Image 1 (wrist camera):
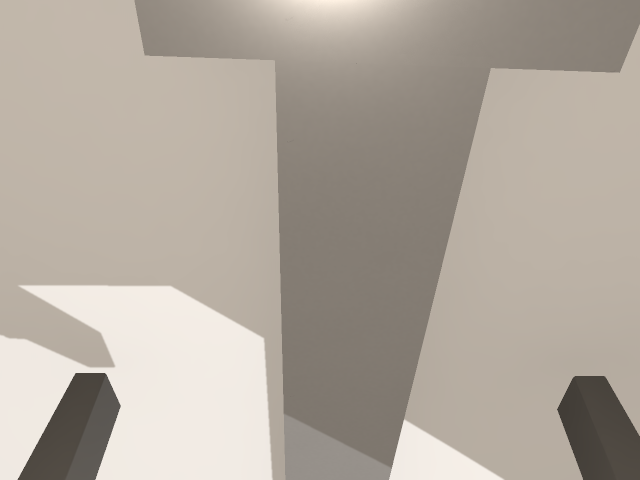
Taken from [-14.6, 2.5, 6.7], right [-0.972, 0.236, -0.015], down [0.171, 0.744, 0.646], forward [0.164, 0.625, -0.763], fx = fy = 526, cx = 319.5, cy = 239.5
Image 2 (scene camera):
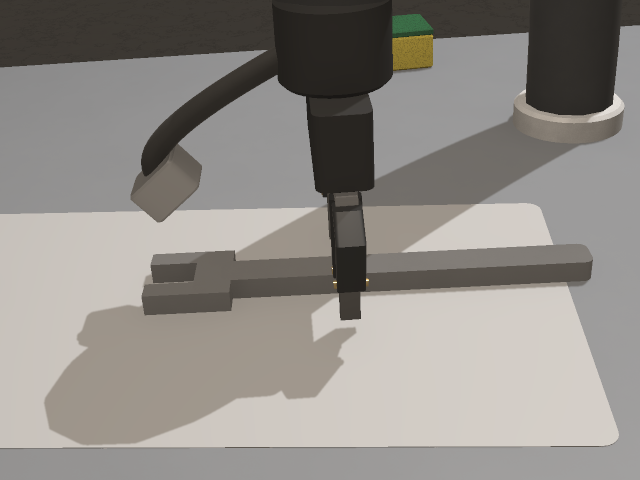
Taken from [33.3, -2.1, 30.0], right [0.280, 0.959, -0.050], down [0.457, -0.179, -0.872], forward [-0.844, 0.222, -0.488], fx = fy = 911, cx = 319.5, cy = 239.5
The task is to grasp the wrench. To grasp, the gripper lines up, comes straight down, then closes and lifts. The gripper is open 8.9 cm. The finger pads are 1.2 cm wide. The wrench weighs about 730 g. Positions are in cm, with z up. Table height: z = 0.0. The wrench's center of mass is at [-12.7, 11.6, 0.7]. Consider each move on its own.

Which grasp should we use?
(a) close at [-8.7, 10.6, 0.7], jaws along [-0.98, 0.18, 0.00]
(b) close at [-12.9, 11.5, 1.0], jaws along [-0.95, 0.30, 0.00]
(b)

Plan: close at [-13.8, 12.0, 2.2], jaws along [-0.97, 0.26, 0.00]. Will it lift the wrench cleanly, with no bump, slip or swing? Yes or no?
No

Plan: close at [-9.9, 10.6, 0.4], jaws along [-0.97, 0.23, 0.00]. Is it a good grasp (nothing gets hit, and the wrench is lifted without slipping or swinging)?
Yes.

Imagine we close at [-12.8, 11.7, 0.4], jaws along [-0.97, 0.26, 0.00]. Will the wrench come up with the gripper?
Yes.

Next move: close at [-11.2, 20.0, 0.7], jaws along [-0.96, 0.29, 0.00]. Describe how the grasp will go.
It swings in the fingers, since they grip too far from its center of mass.

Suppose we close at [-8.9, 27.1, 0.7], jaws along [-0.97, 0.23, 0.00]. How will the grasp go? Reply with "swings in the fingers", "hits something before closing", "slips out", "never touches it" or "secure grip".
never touches it

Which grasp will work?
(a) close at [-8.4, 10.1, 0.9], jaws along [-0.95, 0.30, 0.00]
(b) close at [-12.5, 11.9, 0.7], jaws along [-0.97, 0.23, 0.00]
(b)

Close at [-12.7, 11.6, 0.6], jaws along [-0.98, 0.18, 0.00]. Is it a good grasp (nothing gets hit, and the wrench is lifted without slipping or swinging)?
Yes
